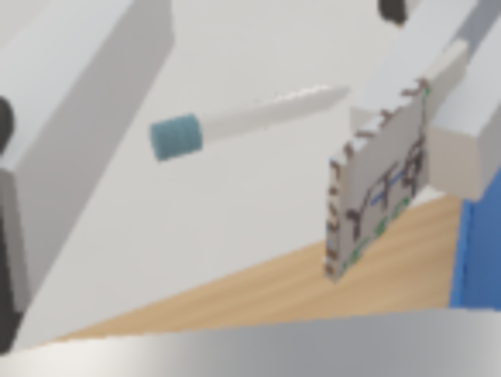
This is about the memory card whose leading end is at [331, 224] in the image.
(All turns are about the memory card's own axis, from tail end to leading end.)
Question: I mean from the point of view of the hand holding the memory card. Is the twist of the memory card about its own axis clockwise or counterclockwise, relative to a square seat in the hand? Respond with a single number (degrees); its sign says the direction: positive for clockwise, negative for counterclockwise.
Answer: -9
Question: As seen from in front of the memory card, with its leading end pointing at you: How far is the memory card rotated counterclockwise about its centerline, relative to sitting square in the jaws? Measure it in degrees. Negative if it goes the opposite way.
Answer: -9
